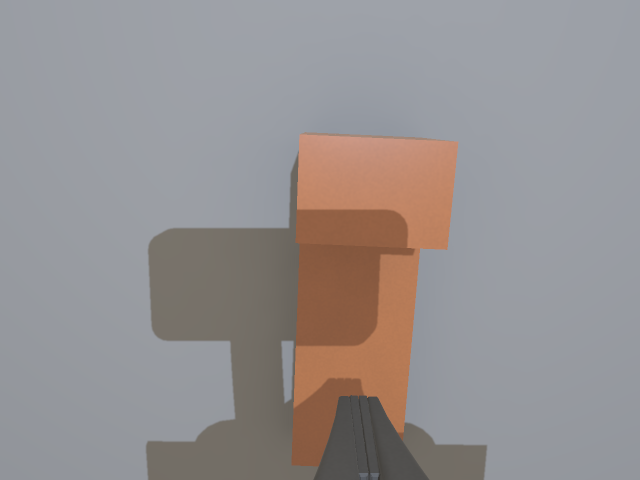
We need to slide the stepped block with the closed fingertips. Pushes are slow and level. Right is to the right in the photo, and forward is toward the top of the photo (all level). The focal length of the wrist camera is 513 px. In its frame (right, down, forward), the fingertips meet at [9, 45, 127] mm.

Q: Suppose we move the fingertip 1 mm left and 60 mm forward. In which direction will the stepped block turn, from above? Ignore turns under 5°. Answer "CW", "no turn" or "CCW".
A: no turn
